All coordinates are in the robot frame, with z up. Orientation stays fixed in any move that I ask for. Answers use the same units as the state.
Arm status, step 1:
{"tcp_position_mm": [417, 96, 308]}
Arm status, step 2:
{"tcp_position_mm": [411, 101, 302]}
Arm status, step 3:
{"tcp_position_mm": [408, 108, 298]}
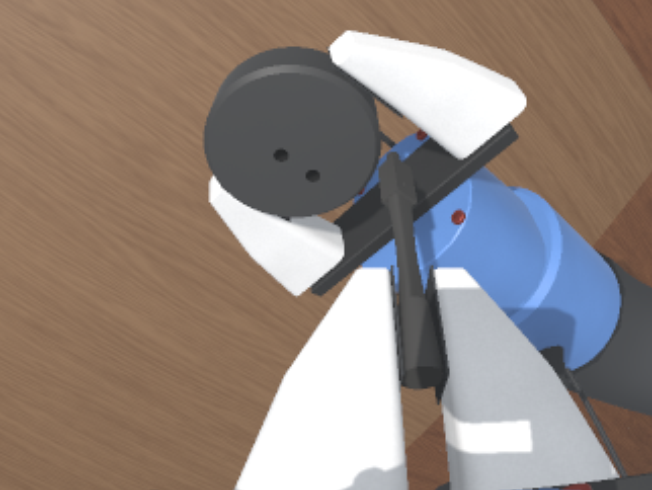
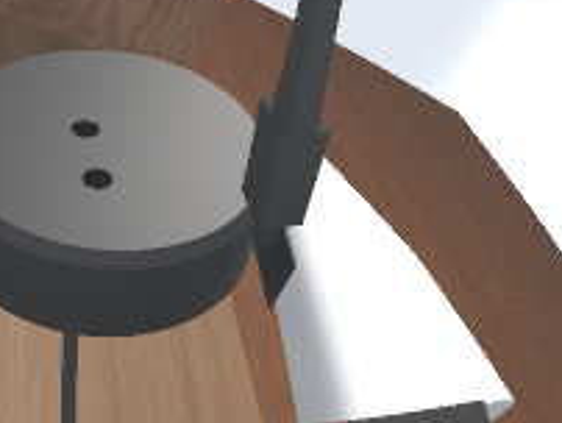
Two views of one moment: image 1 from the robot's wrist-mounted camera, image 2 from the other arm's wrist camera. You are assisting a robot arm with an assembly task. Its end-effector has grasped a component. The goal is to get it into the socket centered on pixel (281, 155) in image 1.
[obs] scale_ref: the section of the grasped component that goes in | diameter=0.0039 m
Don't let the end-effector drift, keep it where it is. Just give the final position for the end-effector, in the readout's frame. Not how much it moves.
[408, 108, 298]
